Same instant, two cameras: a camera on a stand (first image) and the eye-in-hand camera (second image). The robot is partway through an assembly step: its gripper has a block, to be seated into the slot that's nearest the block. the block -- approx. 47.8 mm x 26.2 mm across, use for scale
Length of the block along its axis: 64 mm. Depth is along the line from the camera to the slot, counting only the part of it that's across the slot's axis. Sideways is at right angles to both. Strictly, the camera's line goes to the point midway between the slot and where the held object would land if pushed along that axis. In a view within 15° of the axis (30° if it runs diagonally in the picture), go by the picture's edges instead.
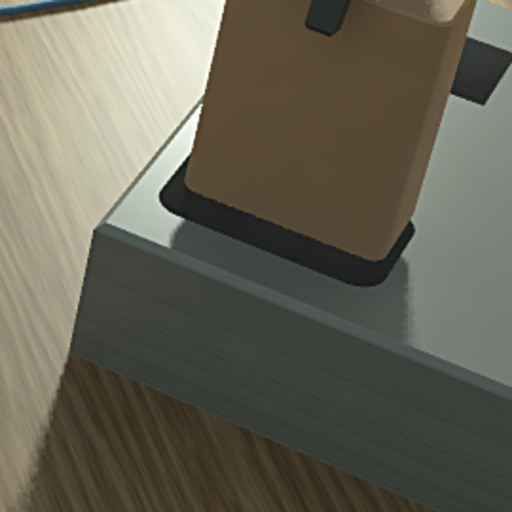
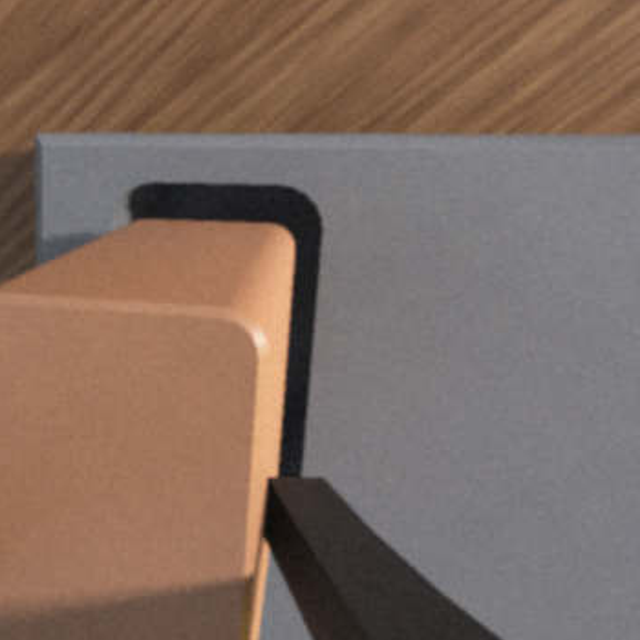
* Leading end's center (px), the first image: (298, 198)
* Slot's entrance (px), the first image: (286, 212)
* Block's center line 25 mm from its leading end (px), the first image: (321, 109)
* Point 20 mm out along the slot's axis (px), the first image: (304, 143)
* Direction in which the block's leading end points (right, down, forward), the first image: [-0.06, 0.80, 0.59]
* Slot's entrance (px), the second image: (206, 353)
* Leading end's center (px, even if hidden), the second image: (198, 373)
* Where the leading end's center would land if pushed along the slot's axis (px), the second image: (203, 364)
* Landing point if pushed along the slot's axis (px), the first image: (293, 216)
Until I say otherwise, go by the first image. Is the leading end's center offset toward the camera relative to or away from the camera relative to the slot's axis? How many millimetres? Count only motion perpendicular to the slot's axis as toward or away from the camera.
Toward, 1 mm
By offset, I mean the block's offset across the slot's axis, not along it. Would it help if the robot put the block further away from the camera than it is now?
Yes
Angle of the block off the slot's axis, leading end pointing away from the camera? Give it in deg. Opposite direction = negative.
0
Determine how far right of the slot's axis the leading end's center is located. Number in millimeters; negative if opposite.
2
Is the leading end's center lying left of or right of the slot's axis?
Right
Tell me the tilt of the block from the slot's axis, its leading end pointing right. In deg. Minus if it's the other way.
0
